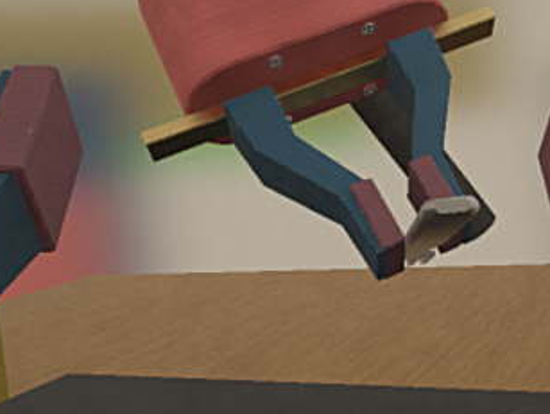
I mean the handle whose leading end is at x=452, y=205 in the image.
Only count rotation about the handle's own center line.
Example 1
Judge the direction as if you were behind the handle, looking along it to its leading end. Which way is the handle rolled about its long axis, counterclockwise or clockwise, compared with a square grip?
Counterclockwise
